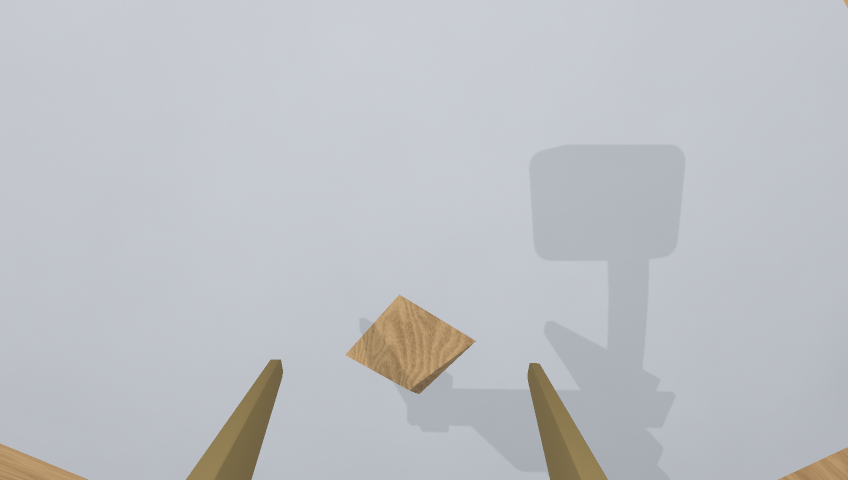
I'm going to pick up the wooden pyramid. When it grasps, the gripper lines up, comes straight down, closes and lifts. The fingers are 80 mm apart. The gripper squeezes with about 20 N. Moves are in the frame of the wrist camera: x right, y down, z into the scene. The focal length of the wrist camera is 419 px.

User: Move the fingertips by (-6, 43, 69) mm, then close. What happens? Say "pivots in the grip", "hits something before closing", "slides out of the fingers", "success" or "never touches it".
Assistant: never touches it

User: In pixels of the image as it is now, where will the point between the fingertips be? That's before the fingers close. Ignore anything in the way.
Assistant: (399, 411)

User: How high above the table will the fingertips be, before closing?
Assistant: 10 mm

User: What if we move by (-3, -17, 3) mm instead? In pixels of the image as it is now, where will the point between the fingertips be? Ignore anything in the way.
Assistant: (396, 313)

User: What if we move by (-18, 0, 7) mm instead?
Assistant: (352, 360)

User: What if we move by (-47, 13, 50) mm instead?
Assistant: (305, 363)

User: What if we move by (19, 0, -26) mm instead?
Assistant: (473, 397)

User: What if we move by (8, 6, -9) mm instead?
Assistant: (432, 397)

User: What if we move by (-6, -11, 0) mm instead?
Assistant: (387, 332)
